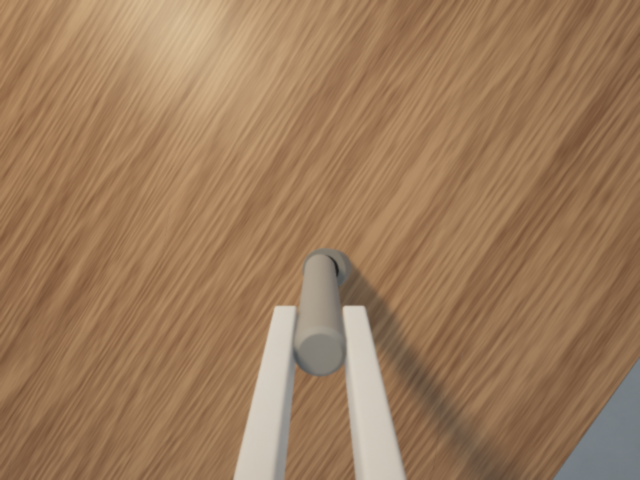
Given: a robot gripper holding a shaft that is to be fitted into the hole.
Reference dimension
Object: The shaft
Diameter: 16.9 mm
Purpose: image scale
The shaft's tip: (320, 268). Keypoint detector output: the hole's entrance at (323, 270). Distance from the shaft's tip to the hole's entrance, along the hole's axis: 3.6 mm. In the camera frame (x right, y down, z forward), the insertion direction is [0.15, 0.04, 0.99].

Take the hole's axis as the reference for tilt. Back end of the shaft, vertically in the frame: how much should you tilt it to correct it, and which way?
13.0°, up
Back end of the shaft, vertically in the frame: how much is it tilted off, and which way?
13.0°, down
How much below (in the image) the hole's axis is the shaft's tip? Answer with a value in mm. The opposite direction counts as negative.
-1
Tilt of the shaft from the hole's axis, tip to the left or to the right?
left
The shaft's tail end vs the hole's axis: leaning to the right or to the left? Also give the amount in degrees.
right, 8.3 degrees
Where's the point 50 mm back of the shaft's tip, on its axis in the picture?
(320, 297)
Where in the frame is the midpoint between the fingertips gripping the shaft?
(320, 323)
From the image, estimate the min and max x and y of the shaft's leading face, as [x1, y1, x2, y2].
[308, 256, 331, 279]
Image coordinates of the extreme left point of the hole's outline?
(309, 270)
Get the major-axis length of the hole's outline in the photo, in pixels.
30 px
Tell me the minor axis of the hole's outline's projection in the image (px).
30 px
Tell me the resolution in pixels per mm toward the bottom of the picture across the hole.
1.7
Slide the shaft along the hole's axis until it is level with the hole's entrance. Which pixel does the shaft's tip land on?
(320, 268)
